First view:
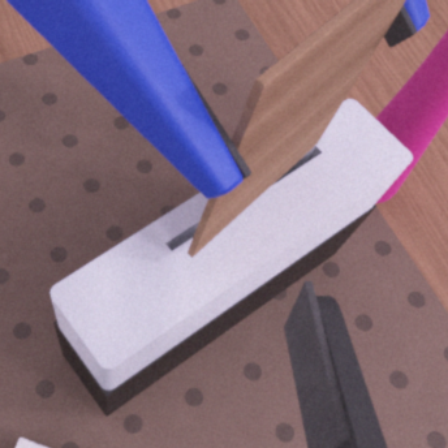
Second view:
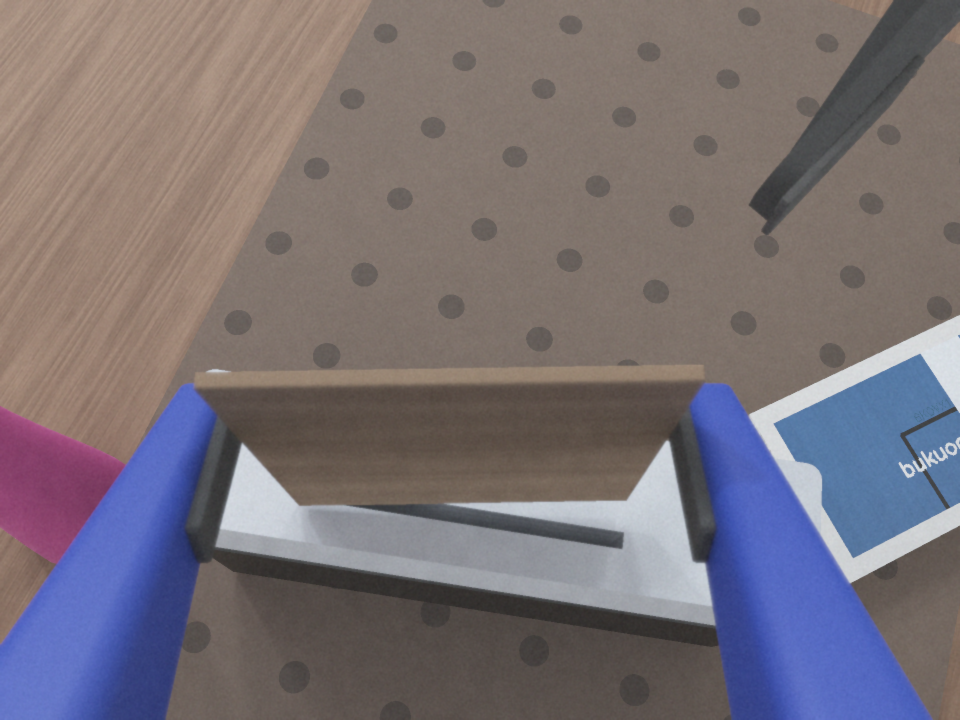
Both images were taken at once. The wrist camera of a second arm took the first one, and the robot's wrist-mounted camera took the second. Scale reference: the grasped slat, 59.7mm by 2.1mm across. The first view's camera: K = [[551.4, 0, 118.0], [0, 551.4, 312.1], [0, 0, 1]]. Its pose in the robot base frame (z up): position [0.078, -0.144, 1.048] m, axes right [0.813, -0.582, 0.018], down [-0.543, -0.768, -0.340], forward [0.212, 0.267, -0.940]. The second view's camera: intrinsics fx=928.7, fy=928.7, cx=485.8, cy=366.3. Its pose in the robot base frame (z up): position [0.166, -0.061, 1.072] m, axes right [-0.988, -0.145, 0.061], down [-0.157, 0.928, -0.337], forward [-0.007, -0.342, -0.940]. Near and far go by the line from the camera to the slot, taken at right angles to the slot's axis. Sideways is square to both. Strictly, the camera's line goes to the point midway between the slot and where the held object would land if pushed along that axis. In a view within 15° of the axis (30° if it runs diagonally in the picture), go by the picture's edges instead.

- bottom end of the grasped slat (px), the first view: (255, 195)
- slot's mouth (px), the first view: (246, 196)
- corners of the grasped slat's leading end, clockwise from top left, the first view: (187, 252), (311, 140), (316, 144), (193, 257)
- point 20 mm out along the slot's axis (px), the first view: (264, 157)
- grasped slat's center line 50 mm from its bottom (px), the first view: (324, 65)
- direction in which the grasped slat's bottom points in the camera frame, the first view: [-0.07, 0.37, 0.93]
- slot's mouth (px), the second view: (461, 515)
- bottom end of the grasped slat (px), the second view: (462, 497)
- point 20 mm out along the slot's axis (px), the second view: (465, 492)
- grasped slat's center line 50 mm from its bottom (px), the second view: (454, 415)
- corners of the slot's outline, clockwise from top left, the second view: (300, 481), (624, 532), (622, 549), (297, 497)
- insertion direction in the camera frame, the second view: [-0.06, 0.34, 0.94]
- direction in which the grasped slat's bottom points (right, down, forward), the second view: [0.00, 0.35, 0.94]
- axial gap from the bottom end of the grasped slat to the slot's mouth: 3.4 mm
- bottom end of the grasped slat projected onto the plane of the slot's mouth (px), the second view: (462, 501)
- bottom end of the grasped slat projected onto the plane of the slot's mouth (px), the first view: (252, 201)

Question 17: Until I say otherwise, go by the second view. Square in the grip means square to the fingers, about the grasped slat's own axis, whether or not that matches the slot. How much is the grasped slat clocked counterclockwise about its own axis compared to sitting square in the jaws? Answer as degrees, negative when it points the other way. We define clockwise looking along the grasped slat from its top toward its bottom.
1

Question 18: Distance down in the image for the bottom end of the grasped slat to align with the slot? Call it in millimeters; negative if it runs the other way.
2.5

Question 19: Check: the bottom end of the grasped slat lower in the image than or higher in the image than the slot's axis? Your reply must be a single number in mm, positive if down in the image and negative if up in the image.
-2.5

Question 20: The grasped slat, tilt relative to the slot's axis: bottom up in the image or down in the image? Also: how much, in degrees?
down, 1°

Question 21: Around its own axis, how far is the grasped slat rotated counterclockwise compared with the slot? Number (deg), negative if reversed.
9

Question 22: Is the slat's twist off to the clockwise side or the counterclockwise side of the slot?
counterclockwise

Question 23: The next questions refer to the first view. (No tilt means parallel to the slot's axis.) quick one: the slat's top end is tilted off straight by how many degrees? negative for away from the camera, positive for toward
-3°

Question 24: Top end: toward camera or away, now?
away

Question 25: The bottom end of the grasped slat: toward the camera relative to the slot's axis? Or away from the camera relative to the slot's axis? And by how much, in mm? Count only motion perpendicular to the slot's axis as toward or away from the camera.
toward, 1.0 mm

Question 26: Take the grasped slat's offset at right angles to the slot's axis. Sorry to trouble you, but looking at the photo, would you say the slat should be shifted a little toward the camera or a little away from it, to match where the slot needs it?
away
